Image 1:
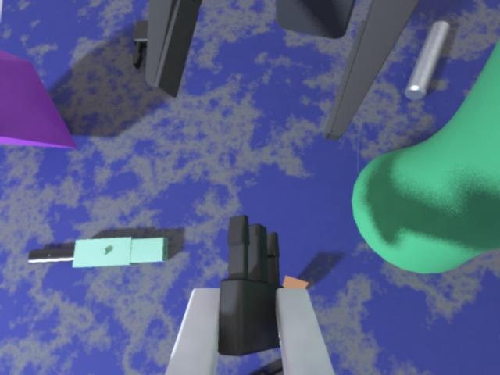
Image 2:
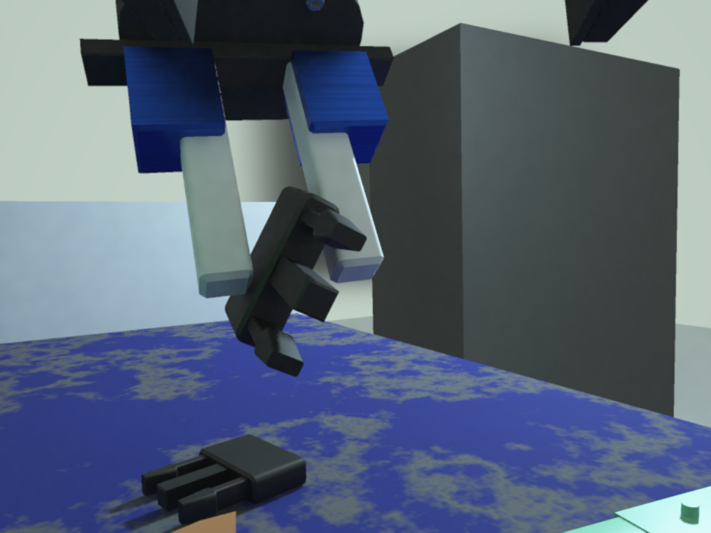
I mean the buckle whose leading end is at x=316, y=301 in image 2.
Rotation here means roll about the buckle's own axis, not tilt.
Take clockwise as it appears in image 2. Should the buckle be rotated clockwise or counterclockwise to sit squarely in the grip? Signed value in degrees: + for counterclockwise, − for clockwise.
+30
